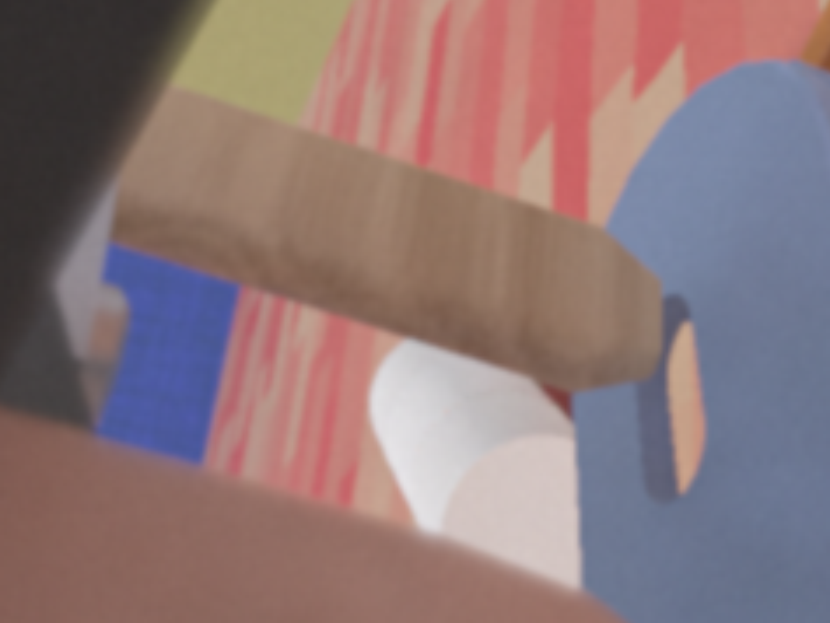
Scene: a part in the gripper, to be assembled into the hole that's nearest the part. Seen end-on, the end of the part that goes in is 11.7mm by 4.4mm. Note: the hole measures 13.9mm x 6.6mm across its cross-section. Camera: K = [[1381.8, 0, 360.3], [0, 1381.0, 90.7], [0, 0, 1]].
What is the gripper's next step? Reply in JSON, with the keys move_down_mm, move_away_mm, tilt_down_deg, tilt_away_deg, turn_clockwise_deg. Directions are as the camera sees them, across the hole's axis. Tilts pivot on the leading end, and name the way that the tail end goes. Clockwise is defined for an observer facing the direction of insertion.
{"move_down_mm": 3.4, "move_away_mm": 2.1, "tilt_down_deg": 0, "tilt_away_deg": -9, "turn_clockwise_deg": 2}
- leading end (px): (652, 327)
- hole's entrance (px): (666, 394)
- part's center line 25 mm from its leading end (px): (239, 192)
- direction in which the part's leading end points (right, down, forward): [0.95, 0.32, 0.05]
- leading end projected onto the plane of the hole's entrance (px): (699, 343)
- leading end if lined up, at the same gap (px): (620, 379)
